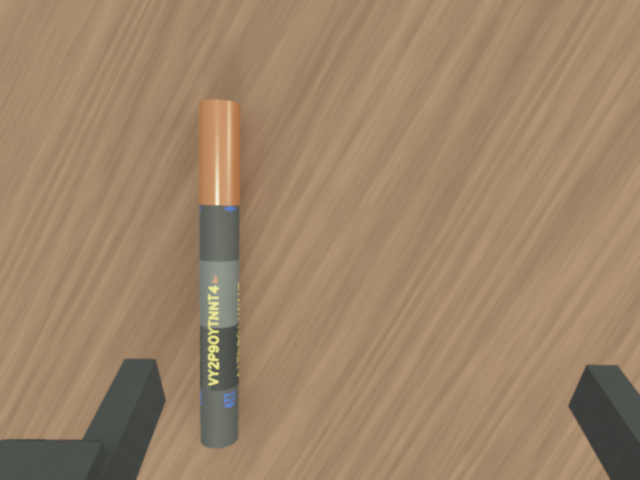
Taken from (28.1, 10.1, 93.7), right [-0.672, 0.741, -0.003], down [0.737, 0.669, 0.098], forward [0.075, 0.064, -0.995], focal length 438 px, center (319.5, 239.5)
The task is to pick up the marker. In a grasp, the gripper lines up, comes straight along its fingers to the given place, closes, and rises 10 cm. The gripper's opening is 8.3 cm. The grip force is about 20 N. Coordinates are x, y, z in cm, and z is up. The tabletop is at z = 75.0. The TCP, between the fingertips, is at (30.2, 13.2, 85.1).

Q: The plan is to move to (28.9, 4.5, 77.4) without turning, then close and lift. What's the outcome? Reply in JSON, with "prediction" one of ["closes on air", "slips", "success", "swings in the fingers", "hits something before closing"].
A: {"prediction": "closes on air"}

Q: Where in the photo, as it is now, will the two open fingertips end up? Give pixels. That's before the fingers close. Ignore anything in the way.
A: (79, 109) and (307, 112)
